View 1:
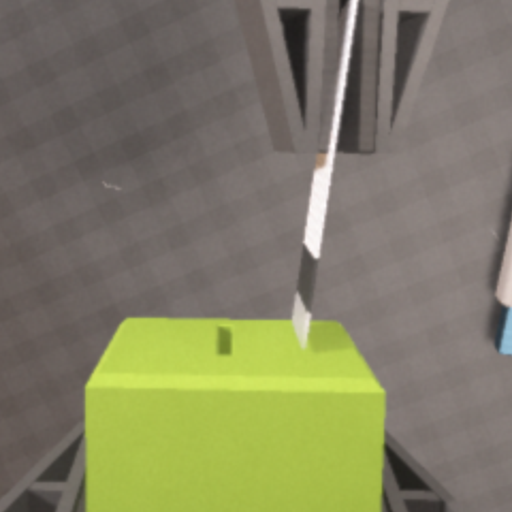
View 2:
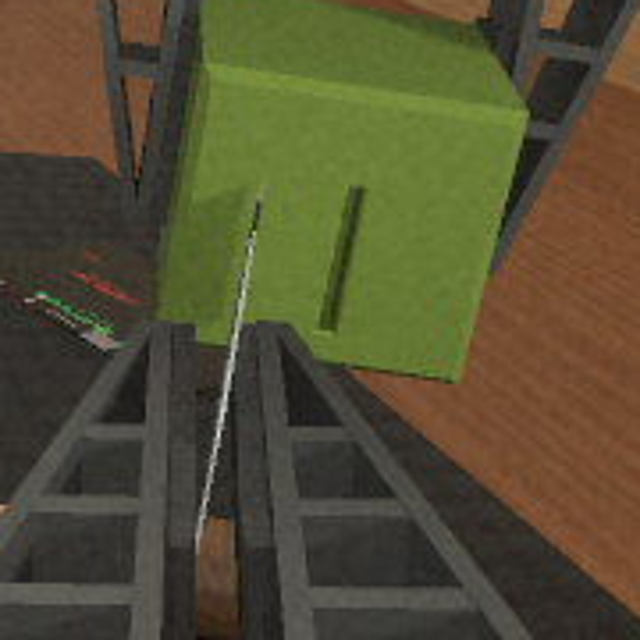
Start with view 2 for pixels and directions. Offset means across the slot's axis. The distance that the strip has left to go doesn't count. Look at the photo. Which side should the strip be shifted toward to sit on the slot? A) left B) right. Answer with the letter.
B
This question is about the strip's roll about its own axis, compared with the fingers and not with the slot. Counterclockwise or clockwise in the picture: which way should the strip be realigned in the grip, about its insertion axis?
counterclockwise
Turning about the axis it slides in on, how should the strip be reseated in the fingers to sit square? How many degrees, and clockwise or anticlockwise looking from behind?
10 degrees anticlockwise
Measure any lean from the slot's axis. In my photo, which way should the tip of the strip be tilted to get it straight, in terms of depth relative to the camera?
Toward the camera
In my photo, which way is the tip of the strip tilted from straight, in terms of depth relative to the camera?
Away from the camera
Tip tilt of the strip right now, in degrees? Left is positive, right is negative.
-6°
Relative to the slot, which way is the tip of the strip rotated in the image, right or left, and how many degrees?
Right, 6 degrees
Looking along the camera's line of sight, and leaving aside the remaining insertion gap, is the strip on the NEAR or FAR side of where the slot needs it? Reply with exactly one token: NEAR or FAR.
NEAR
